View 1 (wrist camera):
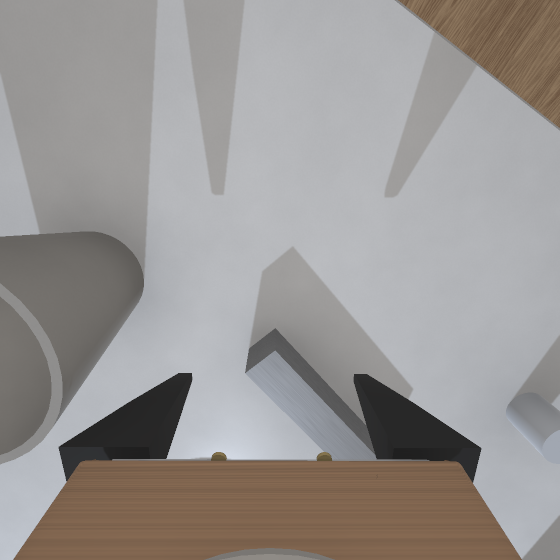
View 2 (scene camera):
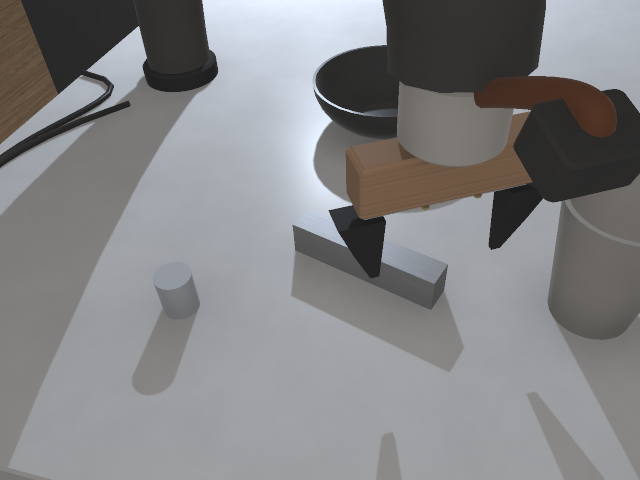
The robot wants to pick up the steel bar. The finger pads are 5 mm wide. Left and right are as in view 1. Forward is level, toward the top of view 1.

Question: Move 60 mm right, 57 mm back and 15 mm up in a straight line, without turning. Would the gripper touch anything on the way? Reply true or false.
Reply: false
